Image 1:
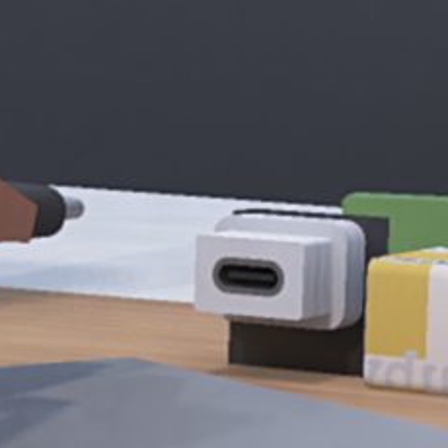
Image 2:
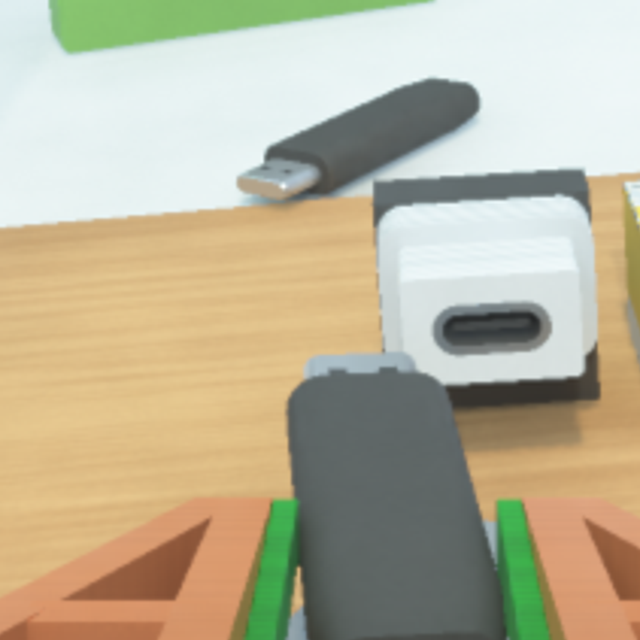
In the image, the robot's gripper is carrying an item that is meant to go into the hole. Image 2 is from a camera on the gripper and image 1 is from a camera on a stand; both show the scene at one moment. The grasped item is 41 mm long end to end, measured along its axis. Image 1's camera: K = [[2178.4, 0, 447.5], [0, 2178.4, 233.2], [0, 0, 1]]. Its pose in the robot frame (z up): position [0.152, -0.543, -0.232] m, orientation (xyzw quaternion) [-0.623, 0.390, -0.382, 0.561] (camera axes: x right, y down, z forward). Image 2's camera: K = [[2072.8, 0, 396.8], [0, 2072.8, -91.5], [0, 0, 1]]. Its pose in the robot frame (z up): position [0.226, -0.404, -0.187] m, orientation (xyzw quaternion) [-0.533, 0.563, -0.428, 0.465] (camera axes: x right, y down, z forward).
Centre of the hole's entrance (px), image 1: (248, 276)
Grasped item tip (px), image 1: (54, 205)
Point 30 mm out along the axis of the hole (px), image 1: (121, 296)
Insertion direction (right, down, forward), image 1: [0.40, -0.06, 0.91]
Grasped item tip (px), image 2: (359, 368)
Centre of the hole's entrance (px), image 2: (491, 328)
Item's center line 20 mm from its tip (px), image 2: (383, 495)
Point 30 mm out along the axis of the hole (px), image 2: (510, 491)
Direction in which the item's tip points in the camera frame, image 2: [-0.09, -0.19, 0.98]
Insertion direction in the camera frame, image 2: [0.00, -0.20, 0.98]
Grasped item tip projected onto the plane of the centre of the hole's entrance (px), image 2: (365, 230)
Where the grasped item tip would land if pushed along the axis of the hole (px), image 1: (180, 195)
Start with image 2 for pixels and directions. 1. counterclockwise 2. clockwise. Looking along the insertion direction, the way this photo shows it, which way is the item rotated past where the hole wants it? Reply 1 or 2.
2
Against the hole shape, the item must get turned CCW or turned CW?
CCW
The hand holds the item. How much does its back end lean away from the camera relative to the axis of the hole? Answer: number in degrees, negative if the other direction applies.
0
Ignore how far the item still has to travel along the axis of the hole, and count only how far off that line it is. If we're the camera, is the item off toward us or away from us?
toward us
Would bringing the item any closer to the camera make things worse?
Yes
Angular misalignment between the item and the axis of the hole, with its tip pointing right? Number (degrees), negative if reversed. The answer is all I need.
-5
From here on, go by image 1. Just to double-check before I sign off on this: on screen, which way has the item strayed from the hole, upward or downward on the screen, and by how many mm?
Upward, 11 mm
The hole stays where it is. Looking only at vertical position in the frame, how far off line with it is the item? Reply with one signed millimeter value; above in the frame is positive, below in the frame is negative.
+11 mm
